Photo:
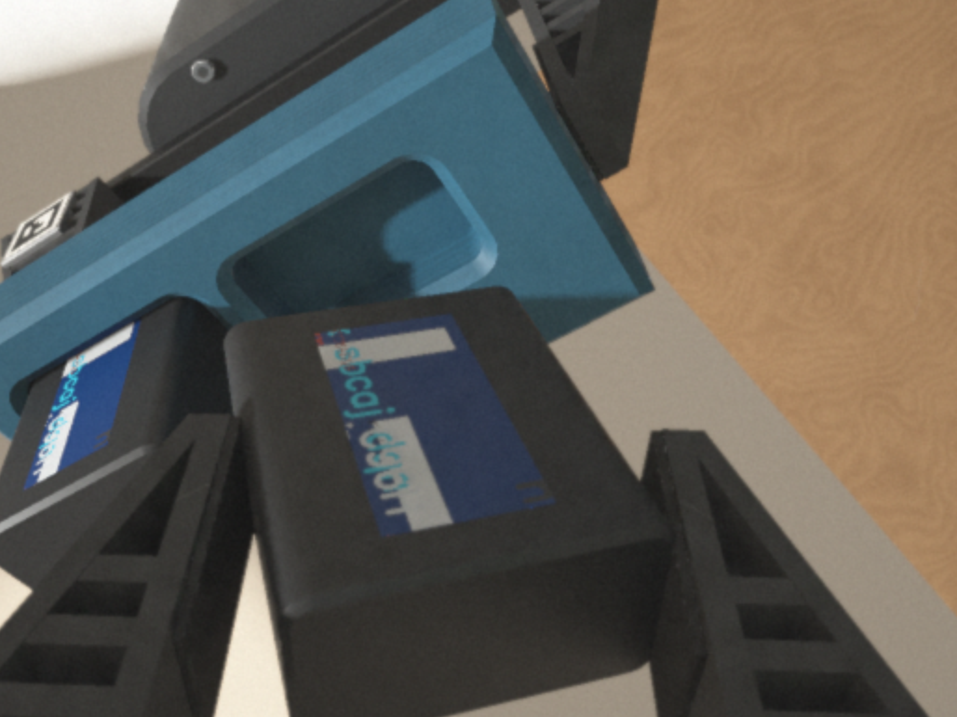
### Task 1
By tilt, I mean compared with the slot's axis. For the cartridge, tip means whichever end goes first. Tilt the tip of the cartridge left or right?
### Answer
Right

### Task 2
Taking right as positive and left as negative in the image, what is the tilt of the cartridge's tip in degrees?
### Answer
-12°

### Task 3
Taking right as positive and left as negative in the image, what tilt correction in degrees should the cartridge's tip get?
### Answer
12°

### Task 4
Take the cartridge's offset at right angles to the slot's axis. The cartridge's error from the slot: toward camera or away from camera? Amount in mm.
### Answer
Toward camera, 8.1 mm.

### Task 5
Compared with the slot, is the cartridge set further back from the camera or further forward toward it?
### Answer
Further forward

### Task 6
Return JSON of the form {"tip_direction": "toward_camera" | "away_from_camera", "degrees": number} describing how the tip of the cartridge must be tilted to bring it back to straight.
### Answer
{"tip_direction": "toward_camera", "degrees": 4}

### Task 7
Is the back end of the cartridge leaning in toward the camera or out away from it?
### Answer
toward

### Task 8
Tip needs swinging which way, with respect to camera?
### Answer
Toward the camera.

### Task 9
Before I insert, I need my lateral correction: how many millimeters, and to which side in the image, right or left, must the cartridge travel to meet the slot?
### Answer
1.9 mm, left

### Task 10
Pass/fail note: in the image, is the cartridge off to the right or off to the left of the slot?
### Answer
Off to the right

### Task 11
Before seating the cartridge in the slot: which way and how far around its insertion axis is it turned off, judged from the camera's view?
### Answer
clockwise 32°

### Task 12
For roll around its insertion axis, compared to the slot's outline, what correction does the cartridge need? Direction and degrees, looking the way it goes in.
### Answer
Counterclockwise 32°
